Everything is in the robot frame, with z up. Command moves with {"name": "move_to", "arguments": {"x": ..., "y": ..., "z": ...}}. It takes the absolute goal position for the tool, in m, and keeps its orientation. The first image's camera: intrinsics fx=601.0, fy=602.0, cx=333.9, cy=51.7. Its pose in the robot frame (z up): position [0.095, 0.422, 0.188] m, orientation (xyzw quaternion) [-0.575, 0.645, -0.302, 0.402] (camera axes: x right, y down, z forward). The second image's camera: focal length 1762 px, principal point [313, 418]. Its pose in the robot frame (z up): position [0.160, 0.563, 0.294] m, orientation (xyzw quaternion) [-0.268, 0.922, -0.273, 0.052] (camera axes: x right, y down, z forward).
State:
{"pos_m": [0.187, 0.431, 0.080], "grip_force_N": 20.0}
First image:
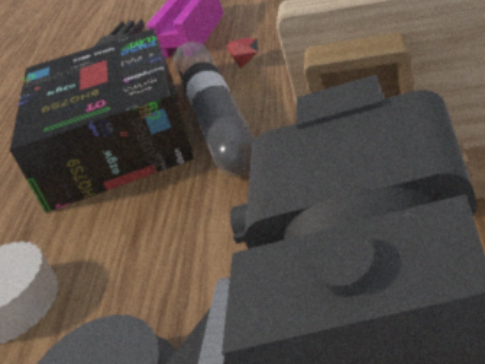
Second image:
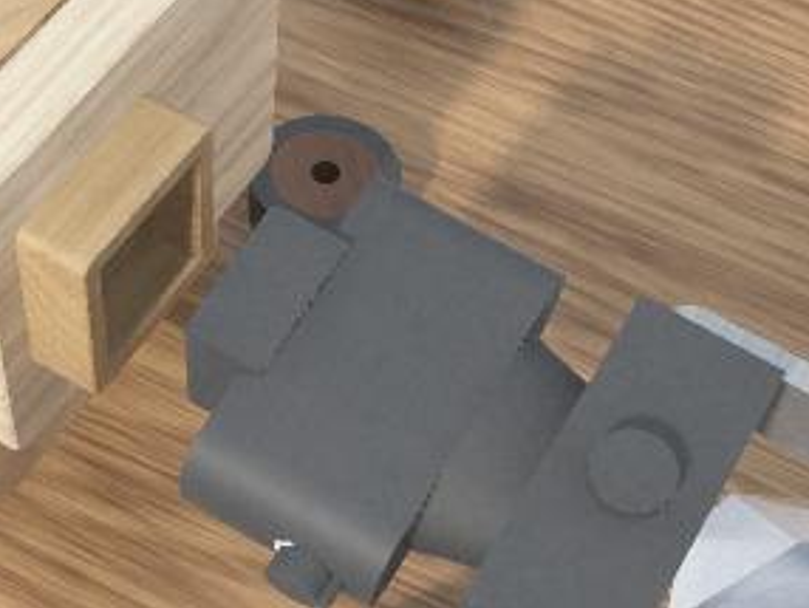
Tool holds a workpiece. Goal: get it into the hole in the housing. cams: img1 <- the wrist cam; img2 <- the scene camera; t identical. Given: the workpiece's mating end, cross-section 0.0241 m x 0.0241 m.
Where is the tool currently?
[0.187, 0.431, 0.080]
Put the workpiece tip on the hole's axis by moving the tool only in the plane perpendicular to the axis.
{"name": "move_to", "arguments": {"x": 0.187, "y": 0.426, "z": 0.072}}
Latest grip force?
20.0 N
